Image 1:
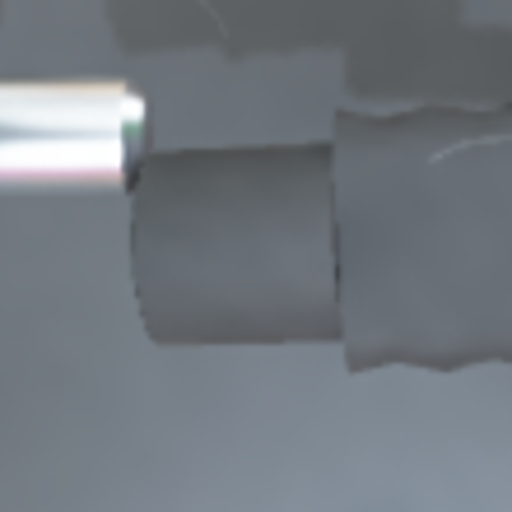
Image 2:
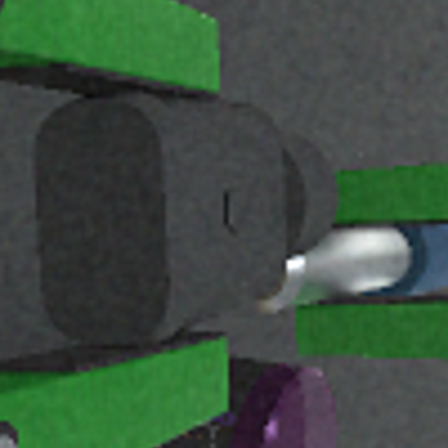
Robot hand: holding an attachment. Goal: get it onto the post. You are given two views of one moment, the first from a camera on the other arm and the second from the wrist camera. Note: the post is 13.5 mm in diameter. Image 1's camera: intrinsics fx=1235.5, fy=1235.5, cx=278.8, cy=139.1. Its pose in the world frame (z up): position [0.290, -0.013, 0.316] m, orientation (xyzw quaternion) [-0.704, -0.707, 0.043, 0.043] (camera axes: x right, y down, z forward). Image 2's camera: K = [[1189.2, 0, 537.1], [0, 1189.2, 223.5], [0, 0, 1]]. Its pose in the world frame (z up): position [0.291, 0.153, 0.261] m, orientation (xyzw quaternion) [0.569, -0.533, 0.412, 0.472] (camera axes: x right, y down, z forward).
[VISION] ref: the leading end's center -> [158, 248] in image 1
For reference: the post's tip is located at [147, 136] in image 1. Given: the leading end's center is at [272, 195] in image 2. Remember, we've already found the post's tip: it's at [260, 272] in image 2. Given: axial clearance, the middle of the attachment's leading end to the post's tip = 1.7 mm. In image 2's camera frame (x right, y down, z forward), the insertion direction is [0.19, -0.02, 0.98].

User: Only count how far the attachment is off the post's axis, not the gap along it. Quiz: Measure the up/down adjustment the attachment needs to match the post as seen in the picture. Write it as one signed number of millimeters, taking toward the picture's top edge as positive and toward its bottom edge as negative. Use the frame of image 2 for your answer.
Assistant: -12 mm

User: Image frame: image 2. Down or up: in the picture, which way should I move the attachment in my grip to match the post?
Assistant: down

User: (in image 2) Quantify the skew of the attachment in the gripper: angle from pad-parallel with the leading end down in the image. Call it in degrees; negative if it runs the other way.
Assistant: -3

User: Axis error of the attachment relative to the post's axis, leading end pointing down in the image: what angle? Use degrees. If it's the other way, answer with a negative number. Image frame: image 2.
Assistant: -3

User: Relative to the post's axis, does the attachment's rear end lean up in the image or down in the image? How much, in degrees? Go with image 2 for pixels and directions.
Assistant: 3° down

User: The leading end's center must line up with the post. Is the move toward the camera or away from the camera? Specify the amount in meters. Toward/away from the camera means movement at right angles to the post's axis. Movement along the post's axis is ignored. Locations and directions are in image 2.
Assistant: 0.004 m away

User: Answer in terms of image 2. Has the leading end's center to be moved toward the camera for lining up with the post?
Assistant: no

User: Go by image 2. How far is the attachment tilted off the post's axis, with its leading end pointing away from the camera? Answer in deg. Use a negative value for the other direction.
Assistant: 8
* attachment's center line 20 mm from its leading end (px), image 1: [335, 241]
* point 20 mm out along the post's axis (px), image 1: [321, 136]
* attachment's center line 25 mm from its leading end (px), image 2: [224, 203]
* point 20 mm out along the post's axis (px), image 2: [204, 279]
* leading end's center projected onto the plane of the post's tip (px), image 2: [276, 195]
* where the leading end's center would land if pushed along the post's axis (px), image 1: [143, 248]

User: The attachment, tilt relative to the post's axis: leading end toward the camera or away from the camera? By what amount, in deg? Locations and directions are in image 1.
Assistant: 8° away

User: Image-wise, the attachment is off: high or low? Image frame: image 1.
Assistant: Low

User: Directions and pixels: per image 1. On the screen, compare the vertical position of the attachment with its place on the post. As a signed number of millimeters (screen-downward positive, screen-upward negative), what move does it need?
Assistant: -13 mm
